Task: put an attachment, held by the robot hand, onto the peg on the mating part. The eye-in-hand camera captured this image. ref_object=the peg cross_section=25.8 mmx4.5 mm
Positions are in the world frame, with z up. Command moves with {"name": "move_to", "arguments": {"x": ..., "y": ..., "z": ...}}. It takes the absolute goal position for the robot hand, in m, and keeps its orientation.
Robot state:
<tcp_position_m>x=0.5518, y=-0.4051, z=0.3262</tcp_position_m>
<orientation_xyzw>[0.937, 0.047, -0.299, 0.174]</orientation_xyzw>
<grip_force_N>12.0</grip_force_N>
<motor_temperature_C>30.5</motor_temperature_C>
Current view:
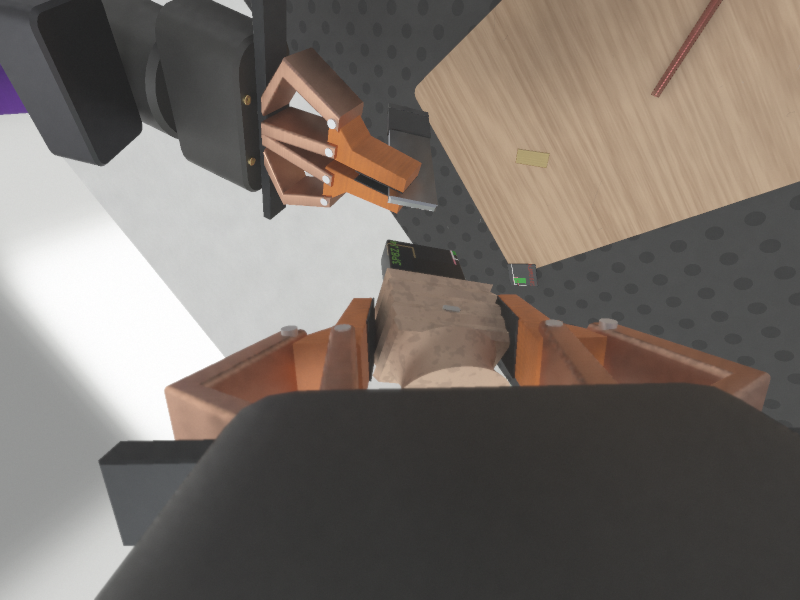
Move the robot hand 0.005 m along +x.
{"name": "move_to", "arguments": {"x": 0.5568, "y": -0.4051, "z": 0.3262}}
